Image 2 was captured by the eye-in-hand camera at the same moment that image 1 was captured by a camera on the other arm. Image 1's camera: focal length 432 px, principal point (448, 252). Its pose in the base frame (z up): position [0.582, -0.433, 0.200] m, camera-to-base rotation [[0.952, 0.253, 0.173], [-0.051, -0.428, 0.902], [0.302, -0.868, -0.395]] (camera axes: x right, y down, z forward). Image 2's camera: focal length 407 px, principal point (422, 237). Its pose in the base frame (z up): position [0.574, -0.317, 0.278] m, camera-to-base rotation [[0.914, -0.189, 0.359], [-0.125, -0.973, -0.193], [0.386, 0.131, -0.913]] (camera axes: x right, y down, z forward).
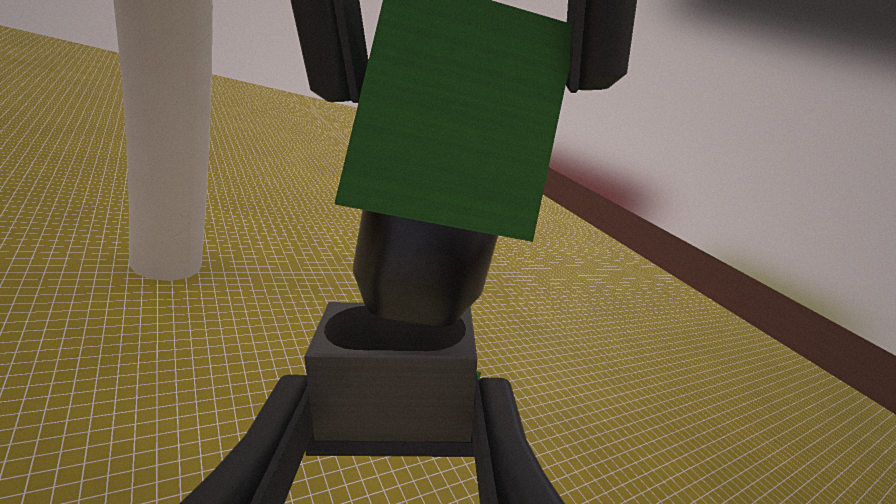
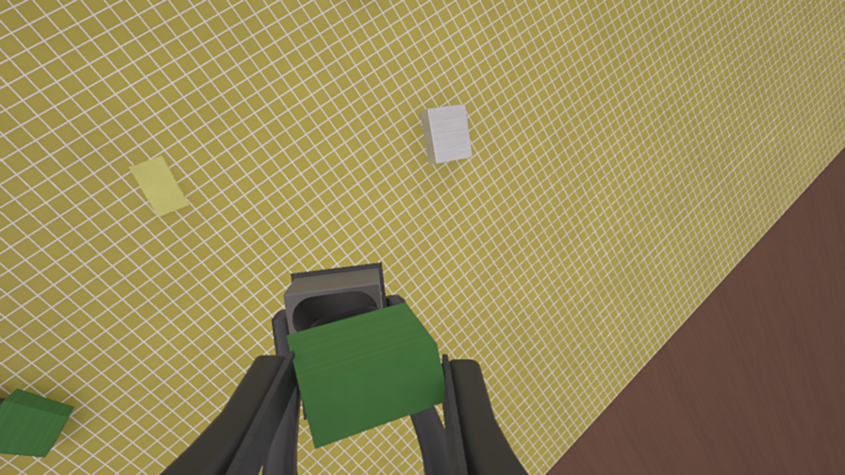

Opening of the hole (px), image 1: (395, 326)
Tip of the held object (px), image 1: (411, 311)
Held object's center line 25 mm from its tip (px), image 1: (441, 180)
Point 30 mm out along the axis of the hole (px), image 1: (393, 174)
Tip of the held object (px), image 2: (345, 325)
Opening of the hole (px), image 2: (335, 316)
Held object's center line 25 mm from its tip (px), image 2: (357, 350)
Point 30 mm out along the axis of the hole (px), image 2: (325, 358)
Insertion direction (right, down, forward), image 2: [-0.13, -0.16, 0.98]
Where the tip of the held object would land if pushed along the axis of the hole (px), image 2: (346, 319)
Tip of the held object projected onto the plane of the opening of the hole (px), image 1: (411, 332)
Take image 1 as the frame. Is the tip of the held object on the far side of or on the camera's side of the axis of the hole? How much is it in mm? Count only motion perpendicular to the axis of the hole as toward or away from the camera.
2.0 mm to the camera's side
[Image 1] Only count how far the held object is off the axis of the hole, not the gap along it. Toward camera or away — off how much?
2.0 mm toward the camera.
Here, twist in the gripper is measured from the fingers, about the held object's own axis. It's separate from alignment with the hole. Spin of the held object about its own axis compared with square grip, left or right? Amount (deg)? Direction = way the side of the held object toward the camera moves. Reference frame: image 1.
14 degrees right
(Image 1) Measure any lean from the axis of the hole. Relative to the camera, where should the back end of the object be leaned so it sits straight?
Toward the camera
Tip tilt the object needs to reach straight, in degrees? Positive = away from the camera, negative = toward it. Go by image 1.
+4°
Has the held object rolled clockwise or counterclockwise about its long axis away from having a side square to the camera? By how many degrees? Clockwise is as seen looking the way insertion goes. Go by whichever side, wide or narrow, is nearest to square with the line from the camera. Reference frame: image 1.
8 degrees counterclockwise
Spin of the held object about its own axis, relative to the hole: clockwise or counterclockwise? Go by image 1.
Counterclockwise
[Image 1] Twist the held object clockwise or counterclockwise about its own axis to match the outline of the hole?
Clockwise
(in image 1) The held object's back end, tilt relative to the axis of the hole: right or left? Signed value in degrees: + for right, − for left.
11
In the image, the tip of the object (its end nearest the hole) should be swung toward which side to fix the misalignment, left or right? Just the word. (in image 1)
right
